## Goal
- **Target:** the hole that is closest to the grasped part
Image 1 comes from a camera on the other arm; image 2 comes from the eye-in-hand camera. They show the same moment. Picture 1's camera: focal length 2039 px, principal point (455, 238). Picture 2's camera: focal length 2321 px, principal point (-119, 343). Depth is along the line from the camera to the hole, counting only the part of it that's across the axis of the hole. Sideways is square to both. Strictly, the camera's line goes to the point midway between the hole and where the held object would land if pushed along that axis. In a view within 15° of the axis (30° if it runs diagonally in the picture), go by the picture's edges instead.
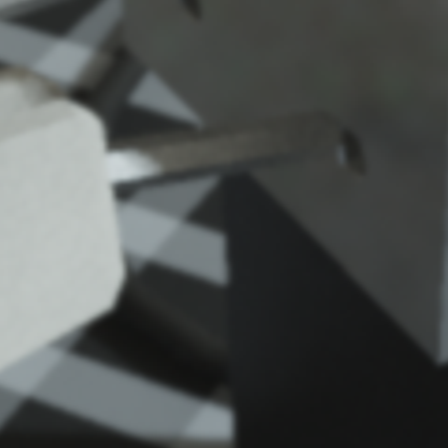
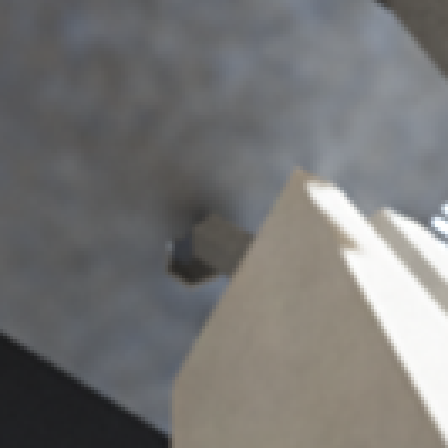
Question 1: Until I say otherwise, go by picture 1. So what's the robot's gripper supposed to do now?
Tilt the grasped part's rear end 10° down in the image and 8° away from the camera, pivoting on its tip. Turn it 7° clockwise, as seen from its rear end. Shift the grasped part 2 mm down in the image and 1 mm away from the camera. Then push it straight in.
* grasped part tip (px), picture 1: (330, 132)
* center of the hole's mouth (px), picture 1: (350, 152)
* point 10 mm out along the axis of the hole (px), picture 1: (245, 193)
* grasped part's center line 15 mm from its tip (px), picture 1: (168, 158)
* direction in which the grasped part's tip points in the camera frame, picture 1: [0.80, -0.16, 0.58]
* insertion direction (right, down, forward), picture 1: [0.81, -0.35, 0.46]
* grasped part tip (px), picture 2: (213, 239)
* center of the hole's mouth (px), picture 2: (195, 259)
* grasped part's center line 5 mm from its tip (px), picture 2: (230, 249)
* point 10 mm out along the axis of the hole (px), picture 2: (212, 307)
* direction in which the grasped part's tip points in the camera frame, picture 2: [-0.10, -0.19, 0.98]
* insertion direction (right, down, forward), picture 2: [0.00, -0.38, 0.92]
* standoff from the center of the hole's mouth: 2 mm
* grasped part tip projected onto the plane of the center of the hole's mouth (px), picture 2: (210, 231)
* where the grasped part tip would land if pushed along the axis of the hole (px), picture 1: (348, 126)
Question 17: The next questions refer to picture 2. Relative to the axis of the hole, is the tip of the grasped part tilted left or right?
left
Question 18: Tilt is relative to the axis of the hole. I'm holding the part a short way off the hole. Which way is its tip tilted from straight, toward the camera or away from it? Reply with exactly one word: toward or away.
away
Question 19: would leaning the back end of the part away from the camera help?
yes
